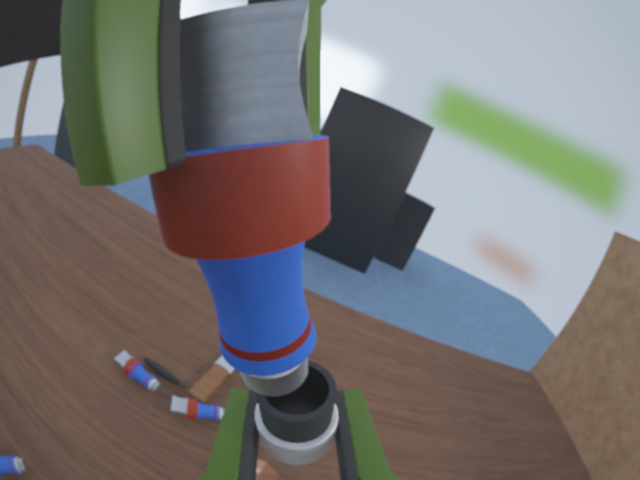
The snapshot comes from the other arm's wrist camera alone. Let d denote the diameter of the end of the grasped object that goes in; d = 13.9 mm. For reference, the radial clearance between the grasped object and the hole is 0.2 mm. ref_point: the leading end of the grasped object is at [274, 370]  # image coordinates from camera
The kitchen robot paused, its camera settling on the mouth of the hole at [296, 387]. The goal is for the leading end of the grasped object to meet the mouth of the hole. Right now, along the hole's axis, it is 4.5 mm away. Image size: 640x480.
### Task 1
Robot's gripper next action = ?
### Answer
Tilt the grasped object's rear end 5° to the right and 2° further from the camera, pivoting on its leading end. Move the grasped object 4.3 mm to the right and 1.5 mm nearer to the camera. Then slide it straight in.

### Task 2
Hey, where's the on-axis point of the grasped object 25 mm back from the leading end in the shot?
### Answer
[253, 268]

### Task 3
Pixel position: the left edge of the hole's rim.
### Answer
[263, 388]

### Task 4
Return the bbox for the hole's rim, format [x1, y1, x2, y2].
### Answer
[263, 363, 329, 414]

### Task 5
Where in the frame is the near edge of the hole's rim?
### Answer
[298, 414]

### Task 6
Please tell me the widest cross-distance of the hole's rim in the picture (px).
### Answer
66 px

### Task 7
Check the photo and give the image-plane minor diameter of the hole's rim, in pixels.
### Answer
51 px

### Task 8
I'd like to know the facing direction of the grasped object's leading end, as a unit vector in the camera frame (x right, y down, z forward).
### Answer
[0.03, 0.90, 0.42]

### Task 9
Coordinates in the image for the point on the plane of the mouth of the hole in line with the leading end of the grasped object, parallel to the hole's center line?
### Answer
[276, 382]

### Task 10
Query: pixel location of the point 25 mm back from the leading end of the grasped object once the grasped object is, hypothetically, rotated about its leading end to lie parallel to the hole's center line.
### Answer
[268, 264]
